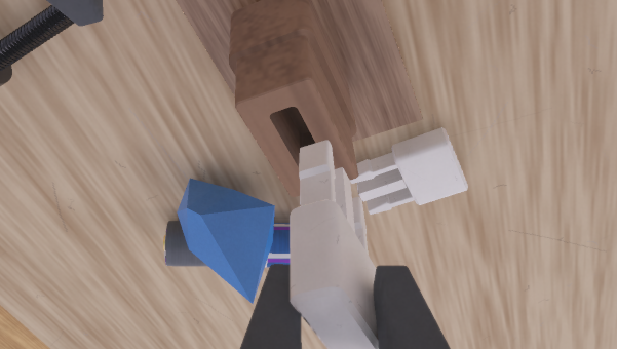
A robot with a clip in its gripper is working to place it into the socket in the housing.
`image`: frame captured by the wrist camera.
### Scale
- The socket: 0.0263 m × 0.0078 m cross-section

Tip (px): (332, 176)
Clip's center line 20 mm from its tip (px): (337, 249)
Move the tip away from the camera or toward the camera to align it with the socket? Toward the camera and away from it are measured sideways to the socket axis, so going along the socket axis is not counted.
Away
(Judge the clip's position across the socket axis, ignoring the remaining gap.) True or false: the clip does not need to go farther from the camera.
False
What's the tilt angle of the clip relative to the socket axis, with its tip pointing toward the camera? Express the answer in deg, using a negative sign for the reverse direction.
1
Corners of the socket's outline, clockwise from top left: (267, 114), (295, 105), (330, 170), (304, 178)
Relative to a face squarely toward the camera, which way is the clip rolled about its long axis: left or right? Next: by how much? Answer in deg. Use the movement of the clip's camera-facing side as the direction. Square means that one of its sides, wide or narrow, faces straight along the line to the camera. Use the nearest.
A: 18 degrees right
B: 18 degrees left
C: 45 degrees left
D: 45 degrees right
B
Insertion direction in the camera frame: [-0.02, -0.66, 0.75]
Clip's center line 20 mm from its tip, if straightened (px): (342, 248)
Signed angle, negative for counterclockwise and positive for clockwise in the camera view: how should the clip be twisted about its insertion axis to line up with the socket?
2°
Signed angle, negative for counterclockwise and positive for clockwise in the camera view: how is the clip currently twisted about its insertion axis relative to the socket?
-2°
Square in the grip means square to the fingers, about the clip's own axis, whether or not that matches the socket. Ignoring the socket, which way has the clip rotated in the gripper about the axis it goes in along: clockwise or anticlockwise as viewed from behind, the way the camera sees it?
anticlockwise
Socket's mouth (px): (300, 143)
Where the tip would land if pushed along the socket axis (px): (322, 107)
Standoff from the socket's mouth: 24.4 mm
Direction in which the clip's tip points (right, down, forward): [0.03, -0.68, 0.74]
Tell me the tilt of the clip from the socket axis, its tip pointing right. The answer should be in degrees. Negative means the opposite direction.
3
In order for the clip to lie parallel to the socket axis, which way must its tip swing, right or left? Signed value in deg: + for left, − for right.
3
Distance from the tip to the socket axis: 13.7 mm
